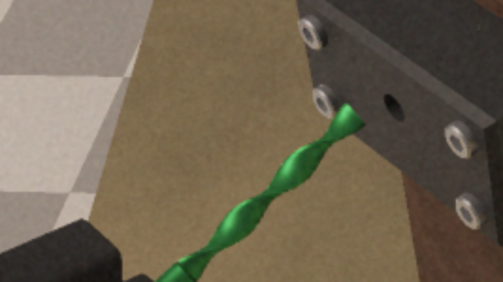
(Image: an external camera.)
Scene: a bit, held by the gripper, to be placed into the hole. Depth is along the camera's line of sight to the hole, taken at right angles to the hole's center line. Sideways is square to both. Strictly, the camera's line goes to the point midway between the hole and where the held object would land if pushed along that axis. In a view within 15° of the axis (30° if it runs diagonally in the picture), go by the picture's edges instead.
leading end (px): (355, 114)
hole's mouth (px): (394, 107)
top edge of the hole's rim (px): (385, 94)
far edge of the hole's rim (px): (388, 111)
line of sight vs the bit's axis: 80°
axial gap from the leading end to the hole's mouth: 6.5 mm
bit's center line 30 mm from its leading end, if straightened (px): (164, 240)
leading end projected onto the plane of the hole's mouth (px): (393, 89)
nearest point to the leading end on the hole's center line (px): (356, 132)
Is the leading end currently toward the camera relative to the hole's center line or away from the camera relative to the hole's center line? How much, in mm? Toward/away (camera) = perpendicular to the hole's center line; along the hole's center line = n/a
toward, 3.1 mm
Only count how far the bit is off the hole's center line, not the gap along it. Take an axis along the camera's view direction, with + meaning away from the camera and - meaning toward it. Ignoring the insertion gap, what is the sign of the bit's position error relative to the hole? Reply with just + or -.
-
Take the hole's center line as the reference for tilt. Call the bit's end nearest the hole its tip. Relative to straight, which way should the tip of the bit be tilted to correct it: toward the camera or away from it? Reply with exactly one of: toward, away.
away
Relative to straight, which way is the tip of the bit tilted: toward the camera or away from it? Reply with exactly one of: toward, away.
toward
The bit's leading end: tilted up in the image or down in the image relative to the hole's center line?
up
